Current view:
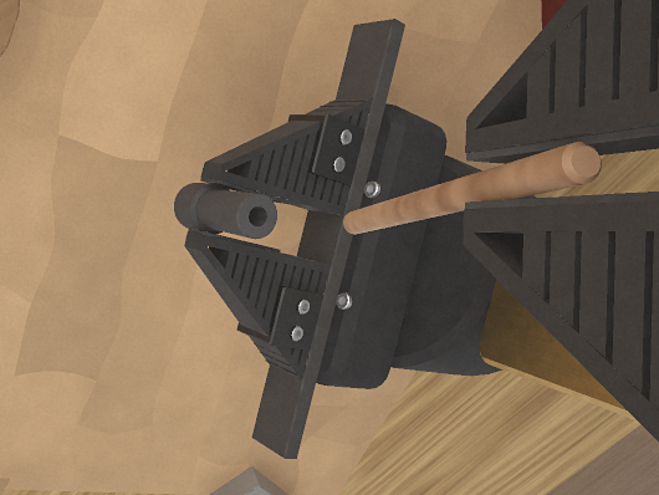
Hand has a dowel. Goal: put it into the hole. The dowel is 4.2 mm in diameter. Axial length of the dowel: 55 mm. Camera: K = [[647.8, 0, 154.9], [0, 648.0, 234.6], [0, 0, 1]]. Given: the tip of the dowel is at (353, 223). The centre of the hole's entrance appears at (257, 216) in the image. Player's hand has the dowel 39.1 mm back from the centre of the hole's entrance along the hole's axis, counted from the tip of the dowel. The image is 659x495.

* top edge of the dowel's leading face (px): (354, 214)
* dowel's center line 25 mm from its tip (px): (424, 204)
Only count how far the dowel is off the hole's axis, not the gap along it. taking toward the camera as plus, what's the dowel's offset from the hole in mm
+1.6 mm
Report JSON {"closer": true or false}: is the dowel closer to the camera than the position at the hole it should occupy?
{"closer": true}
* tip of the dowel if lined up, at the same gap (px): (358, 233)
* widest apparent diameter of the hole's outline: 20 px
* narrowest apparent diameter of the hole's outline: 18 px
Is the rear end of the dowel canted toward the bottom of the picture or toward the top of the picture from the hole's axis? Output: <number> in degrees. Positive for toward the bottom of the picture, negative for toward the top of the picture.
-9
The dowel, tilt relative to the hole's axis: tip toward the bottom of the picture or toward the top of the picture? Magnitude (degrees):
9° down
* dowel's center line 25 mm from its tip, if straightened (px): (458, 238)
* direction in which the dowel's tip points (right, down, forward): [-0.10, 0.09, 0.99]
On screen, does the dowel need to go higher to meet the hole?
No
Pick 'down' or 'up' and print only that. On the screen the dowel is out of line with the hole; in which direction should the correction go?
down
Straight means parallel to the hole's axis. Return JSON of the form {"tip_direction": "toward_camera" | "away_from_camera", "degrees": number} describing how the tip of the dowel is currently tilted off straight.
{"tip_direction": "away_from_camera", "degrees": 14}
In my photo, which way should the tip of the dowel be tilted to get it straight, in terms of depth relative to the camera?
Toward the camera
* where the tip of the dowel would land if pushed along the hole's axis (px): (253, 208)
